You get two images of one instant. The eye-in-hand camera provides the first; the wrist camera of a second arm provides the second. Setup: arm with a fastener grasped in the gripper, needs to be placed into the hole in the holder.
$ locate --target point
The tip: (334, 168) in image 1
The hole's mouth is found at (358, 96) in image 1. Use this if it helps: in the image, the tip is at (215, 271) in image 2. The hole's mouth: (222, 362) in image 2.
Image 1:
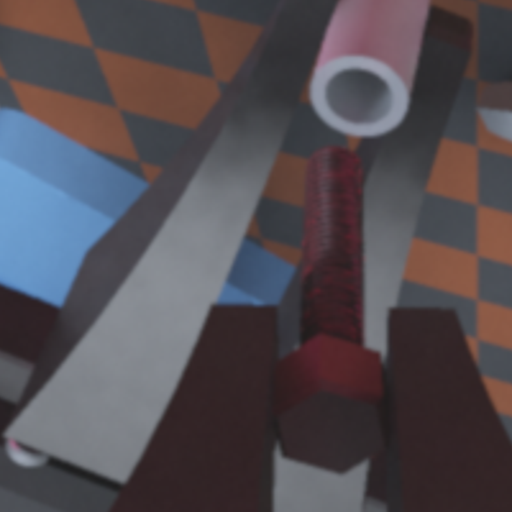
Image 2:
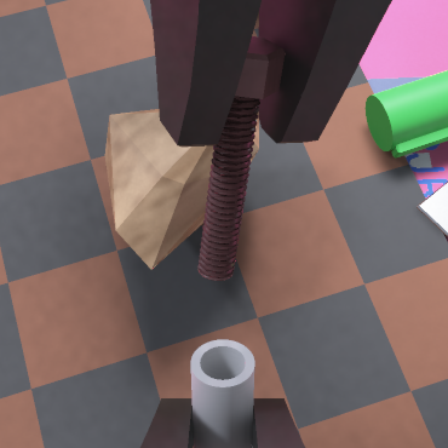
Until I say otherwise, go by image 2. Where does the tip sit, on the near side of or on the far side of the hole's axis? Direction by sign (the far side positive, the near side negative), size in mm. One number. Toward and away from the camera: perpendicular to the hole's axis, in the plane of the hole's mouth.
3

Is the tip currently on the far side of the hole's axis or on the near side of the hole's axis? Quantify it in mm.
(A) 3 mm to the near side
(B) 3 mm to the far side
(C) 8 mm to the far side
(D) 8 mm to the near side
B

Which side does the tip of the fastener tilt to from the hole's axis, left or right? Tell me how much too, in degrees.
7.1° left

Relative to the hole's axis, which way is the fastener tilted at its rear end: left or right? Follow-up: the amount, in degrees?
7.1° right

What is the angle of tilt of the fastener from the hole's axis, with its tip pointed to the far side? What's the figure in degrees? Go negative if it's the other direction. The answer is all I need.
-6.8

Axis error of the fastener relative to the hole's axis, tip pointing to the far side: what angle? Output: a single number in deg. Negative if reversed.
-6.8
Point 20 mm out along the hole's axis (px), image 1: (323, 236)
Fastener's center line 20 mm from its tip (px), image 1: (332, 322)
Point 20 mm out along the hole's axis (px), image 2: (222, 254)
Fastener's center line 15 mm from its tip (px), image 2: (229, 172)
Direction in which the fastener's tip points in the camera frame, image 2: [-0.12, 0.86, 0.50]
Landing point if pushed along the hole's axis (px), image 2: (216, 347)
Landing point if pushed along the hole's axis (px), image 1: (360, 70)

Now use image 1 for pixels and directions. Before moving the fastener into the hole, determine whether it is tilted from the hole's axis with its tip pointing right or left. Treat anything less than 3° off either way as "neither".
Left

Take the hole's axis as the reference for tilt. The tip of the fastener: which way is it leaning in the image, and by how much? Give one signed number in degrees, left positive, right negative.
8.0°
